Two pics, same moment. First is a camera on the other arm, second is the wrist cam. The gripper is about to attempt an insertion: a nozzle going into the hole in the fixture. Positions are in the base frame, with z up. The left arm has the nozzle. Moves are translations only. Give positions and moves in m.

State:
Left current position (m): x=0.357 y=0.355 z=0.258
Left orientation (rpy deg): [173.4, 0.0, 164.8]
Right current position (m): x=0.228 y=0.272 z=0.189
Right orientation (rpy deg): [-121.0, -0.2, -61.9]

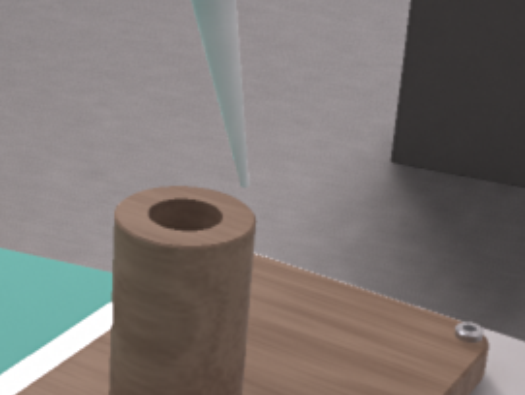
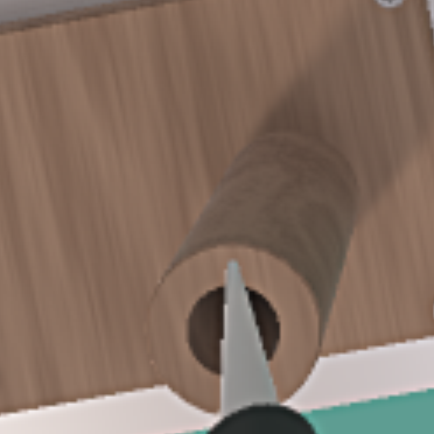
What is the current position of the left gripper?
x=0.357 y=0.355 z=0.258

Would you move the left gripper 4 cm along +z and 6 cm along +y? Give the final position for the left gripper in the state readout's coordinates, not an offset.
x=0.357 y=0.415 z=0.298
